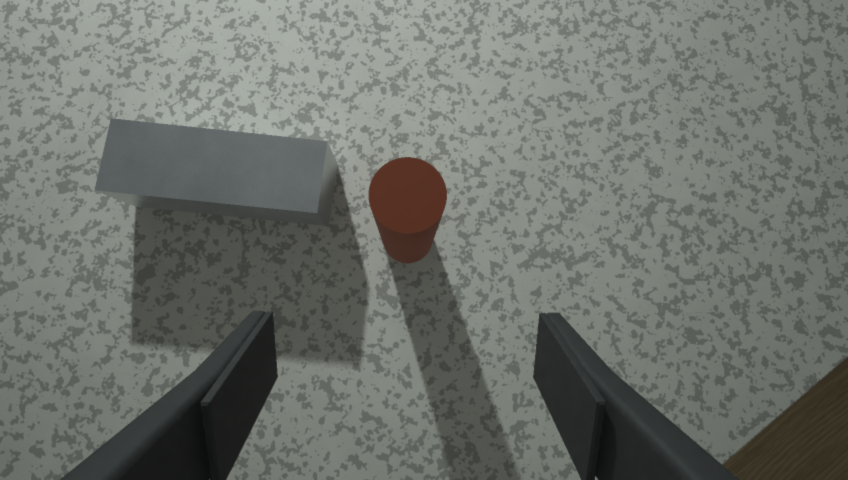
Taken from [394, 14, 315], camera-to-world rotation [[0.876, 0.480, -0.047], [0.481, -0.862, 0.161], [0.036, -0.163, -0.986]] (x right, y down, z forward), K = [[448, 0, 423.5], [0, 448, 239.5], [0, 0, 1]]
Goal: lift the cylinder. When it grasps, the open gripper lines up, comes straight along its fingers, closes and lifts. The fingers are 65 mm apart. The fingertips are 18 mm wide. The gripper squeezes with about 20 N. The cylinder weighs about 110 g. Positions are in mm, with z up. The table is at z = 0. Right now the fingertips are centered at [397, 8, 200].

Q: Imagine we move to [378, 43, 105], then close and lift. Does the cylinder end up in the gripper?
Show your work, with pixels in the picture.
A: Open fingertips: [338, 244] and [475, 245]
Their height above the table: 105 mm
Way in: clear.
The fingers overlap it by 11 mm from their tips.
They meet a corner or a slope.
That's too steep for friction to hold.
Answer: No
